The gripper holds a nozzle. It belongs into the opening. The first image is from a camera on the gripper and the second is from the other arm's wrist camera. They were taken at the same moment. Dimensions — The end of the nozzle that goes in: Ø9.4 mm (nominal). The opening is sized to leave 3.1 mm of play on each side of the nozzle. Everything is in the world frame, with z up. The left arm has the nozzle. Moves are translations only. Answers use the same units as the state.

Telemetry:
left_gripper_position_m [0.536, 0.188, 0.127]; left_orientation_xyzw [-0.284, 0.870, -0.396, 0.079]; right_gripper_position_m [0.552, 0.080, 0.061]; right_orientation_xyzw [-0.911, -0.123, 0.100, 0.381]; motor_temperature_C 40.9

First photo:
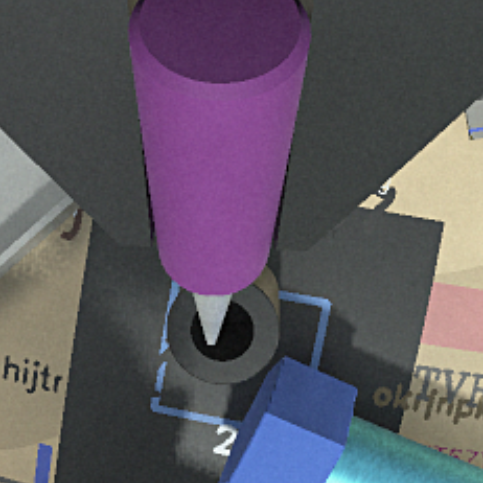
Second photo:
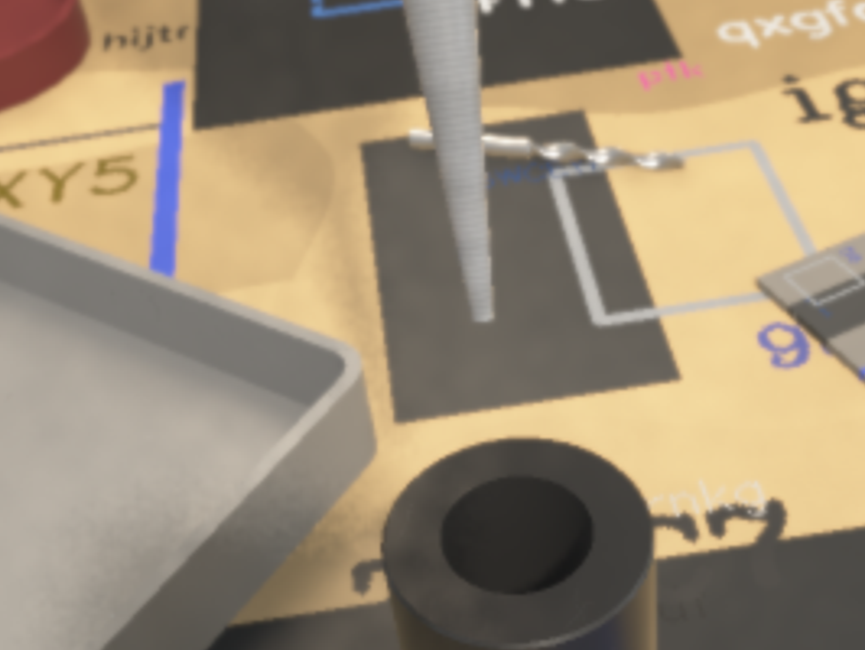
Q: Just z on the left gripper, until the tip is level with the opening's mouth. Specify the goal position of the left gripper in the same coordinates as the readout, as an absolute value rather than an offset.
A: [0.536, 0.188, 0.101]
